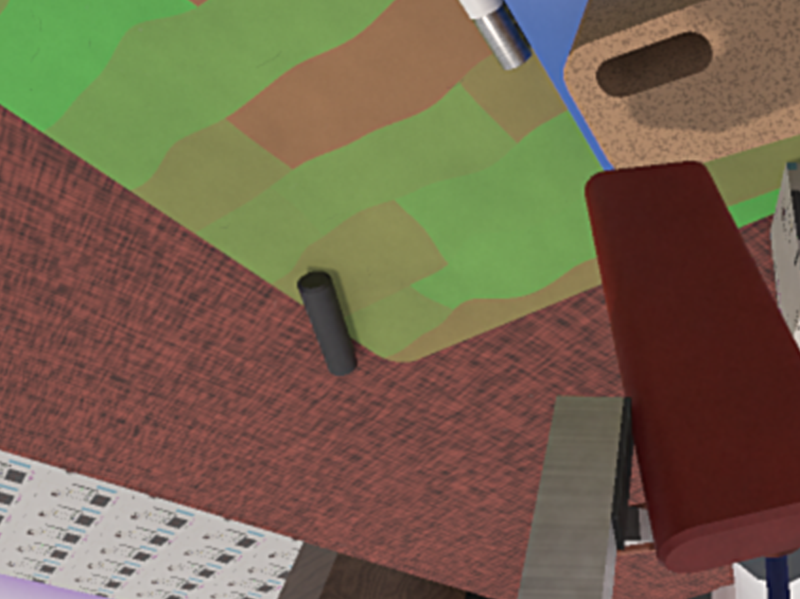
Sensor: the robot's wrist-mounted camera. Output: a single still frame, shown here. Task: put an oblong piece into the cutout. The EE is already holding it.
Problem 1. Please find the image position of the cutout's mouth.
(653, 66)

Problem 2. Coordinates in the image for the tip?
(647, 183)

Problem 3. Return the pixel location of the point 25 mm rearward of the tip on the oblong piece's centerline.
(664, 230)

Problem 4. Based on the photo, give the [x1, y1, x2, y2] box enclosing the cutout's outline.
[596, 32, 712, 97]

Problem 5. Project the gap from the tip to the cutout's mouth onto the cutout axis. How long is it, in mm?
32.1 mm

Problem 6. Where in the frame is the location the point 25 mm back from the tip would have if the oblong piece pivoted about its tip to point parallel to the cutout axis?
(640, 239)

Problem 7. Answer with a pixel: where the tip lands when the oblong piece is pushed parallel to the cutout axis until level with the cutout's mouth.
(654, 125)

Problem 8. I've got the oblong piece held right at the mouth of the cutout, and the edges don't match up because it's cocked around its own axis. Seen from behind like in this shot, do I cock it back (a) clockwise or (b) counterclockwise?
b

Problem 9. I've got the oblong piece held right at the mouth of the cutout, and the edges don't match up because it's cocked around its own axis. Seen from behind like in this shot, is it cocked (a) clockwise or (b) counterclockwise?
a

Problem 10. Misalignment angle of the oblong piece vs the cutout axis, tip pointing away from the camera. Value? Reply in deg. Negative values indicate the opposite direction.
8

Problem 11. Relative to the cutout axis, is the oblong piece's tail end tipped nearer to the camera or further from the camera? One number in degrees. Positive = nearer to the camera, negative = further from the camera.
8

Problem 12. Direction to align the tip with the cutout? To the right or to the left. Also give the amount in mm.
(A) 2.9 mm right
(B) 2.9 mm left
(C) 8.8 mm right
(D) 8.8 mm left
B

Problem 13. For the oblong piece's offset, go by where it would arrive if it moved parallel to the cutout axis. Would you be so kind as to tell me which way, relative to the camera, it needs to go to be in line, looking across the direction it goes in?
Toward the camera

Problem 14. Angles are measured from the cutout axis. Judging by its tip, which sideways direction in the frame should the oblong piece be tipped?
Right

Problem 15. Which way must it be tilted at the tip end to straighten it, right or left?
right

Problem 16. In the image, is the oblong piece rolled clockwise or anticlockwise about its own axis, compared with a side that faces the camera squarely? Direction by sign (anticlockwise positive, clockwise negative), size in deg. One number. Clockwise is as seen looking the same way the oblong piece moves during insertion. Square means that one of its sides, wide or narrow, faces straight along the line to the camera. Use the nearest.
-14
